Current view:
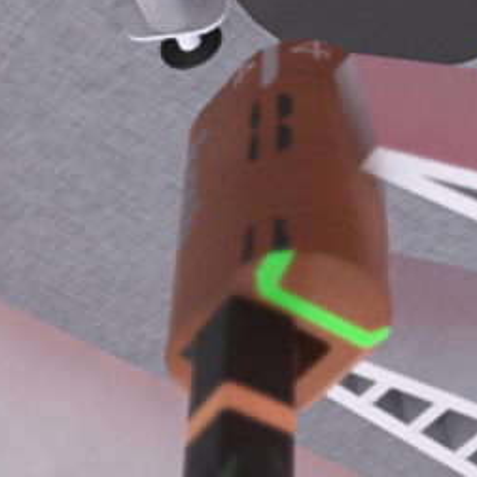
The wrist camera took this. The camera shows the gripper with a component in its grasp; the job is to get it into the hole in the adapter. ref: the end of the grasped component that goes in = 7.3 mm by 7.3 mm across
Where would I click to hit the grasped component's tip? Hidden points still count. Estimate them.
[245, 327]
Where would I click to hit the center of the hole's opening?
[276, 351]
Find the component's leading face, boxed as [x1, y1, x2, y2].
[191, 289, 299, 364]
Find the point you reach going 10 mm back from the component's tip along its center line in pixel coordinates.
[240, 416]
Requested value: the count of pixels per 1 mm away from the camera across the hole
7.2
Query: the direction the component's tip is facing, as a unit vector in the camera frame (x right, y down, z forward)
[0.04, -0.55, 0.83]
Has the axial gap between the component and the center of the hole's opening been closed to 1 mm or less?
yes
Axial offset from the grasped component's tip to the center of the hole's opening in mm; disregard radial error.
0.2 mm
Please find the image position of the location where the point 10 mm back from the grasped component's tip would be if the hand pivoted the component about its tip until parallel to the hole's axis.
[240, 416]
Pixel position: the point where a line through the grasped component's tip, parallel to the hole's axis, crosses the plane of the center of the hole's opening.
[245, 326]
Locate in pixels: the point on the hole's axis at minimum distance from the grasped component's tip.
[276, 353]
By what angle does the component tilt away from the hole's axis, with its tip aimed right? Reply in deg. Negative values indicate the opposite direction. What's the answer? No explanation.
0
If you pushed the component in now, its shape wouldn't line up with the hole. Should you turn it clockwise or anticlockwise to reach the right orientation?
Turn it clockwise.
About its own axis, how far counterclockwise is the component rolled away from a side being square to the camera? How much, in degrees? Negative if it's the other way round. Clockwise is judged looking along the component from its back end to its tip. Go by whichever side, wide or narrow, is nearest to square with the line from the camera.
-29
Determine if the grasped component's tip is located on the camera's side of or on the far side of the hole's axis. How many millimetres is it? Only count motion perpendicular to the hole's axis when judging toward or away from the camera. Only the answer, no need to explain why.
camera's side, 3.3 mm
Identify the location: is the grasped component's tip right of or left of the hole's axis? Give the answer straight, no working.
left
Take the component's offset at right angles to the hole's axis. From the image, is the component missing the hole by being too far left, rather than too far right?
Yes
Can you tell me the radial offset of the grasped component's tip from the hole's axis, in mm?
4.5 mm
